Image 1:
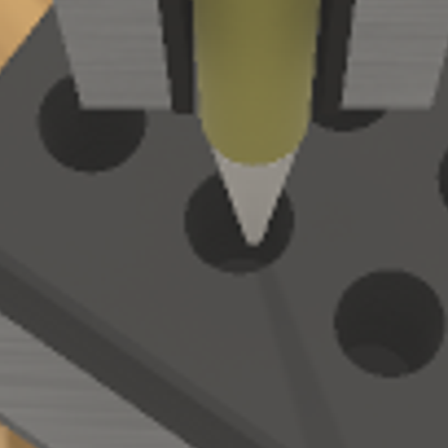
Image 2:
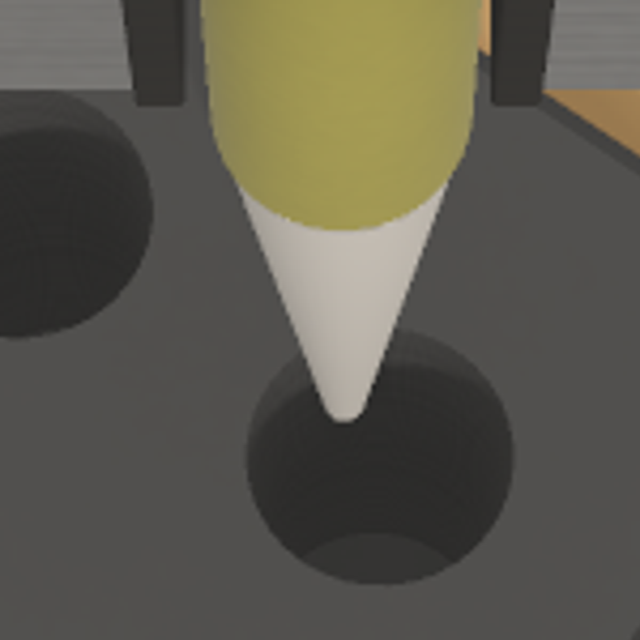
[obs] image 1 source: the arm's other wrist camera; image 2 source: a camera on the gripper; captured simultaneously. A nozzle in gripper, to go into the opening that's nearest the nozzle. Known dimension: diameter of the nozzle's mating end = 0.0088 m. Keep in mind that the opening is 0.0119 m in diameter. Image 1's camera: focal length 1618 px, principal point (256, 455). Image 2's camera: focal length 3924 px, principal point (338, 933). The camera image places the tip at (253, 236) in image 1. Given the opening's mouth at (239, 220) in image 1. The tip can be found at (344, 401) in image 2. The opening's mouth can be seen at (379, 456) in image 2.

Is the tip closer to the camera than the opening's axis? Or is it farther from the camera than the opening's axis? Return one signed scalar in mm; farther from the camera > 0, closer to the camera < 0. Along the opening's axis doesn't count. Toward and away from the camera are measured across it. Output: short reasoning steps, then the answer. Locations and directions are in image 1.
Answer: Image 1: tip at (253, 236), opening at (239, 220)
Image 2: tip at (344, 401), opening at (379, 456)
Let g be the gap along the axis, d the offset away from image 1's camera, and s the offset to the right in image 1
s ≈ 1.5 mm
In image 1 it looks -1.7 mm out along the axis: 0.32 g + 0.95 d - 0.01 s = -1.7
In image 2 it looks 2.3 mm out along the axis: 0.3 g - 0.95 d - 0.04 s = 2.3
Solving: g = 1.1 mm, d = -2.1 mm
Answer: -2.1

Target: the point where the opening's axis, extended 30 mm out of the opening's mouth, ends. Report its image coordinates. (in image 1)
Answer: (236, 112)

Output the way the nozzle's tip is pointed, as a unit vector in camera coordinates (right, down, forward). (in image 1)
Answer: [0.00, 0.18, 0.98]

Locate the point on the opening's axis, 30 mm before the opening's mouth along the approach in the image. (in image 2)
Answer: (387, 211)

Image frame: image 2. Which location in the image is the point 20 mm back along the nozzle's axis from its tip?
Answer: (342, 241)

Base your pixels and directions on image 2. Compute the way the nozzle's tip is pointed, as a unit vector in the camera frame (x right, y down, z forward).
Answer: [0.00, 0.18, 0.98]

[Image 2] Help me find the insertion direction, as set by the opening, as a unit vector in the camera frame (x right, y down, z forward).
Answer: [0.00, 0.18, 0.98]

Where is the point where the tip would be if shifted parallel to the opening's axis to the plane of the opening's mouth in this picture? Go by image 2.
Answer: (344, 409)

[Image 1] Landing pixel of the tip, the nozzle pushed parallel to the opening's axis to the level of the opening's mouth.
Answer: (253, 239)
